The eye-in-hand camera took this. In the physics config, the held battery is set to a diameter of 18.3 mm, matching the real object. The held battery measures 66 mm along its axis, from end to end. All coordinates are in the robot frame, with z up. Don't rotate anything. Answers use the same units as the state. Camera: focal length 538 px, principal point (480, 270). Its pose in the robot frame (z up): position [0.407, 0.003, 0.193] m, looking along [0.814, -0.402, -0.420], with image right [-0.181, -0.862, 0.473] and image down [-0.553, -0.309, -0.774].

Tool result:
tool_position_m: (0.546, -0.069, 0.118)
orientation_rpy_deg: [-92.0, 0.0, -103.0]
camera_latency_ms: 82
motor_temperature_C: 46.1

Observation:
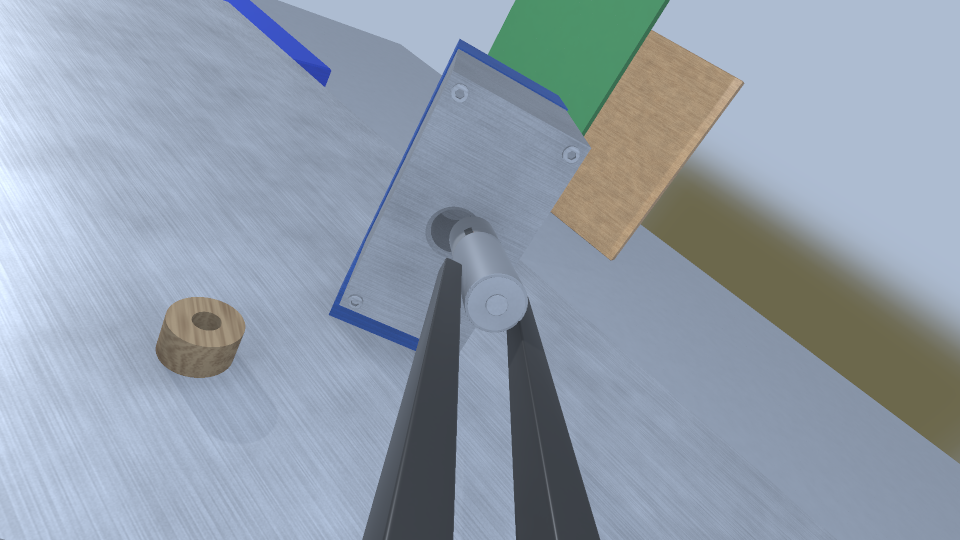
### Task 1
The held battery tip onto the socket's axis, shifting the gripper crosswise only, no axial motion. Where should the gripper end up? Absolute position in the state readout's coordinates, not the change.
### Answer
(0.547, -0.063, 0.114)
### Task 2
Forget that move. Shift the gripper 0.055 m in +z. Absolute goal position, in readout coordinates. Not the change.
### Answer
(0.546, -0.069, 0.173)
